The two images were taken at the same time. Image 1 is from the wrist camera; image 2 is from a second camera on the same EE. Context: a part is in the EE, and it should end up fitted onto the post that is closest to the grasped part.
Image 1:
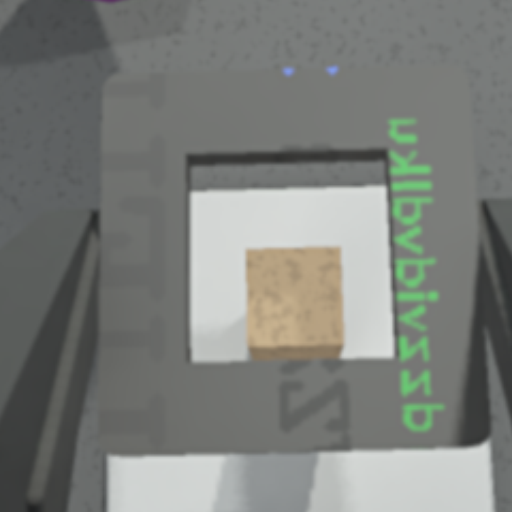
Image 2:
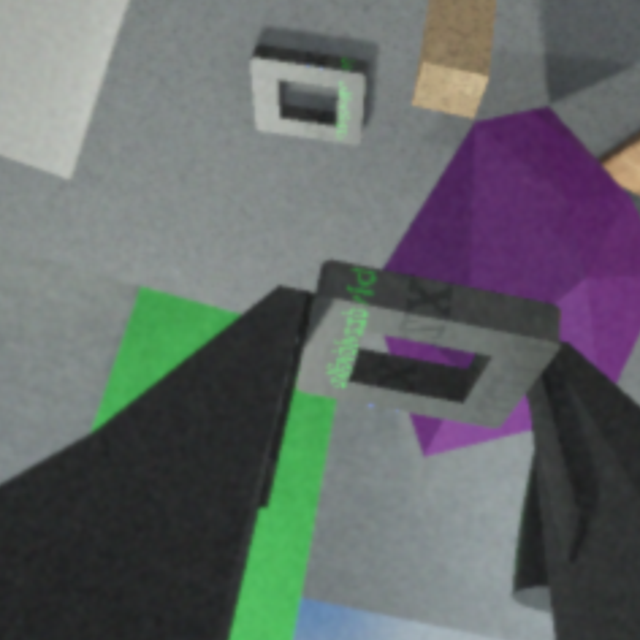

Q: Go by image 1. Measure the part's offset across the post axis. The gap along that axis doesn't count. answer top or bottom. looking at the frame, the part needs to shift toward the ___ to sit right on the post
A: top

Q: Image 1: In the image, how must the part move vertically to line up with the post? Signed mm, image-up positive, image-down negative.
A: +2.1 mm

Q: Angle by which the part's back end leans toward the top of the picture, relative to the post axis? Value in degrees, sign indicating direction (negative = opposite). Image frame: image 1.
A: 0
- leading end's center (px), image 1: (290, 262)
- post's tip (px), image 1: (294, 295)
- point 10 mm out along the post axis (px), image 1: (294, 283)
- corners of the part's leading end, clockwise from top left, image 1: (110, 89), (460, 80), (484, 448), (105, 458)
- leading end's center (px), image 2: (421, 333)
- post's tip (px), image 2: (449, 91)
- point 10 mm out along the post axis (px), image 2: (442, 146)
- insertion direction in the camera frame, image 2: [0.12, -0.80, 0.59]
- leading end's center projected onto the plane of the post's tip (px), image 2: (453, 82)
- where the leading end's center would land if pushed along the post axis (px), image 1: (292, 318)

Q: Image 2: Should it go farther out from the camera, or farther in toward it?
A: Farther out from the camera, 2.0 mm.

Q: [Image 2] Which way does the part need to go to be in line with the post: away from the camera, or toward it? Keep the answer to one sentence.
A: It needs to go away from the camera.
